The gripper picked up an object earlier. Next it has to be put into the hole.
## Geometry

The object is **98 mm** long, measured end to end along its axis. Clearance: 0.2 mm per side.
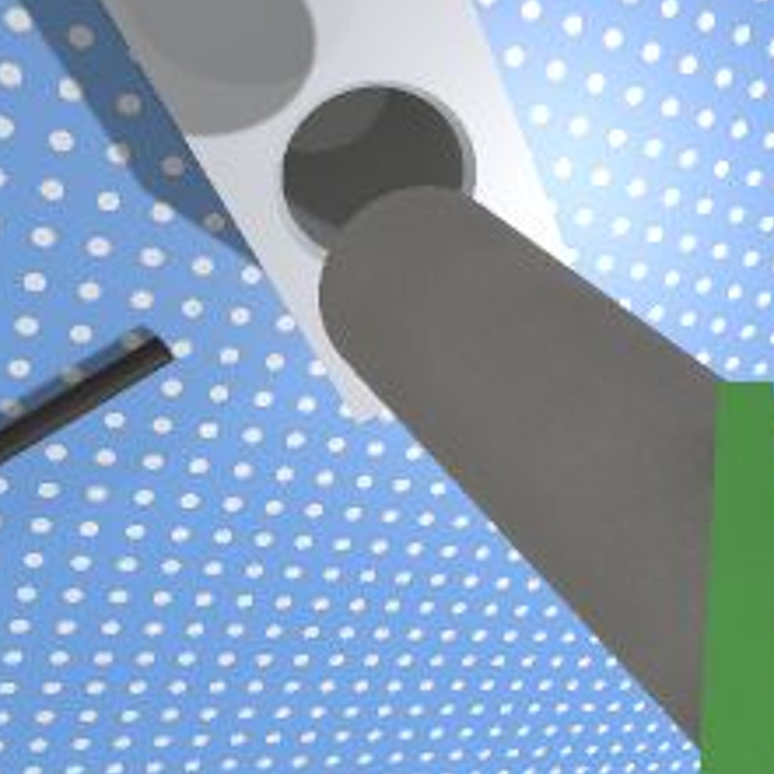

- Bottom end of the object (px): [421, 290]
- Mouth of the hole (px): [378, 181]
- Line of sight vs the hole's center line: 29 degrees
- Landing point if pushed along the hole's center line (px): [349, 173]
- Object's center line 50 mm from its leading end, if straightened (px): [555, 509]

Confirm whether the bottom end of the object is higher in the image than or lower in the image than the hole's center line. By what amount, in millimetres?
Higher, 2.4 mm

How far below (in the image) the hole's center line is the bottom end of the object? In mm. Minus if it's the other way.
-2.4

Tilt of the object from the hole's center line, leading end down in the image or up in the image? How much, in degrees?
Down, 8 degrees

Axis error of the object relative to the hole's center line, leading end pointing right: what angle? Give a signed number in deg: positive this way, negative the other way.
-7
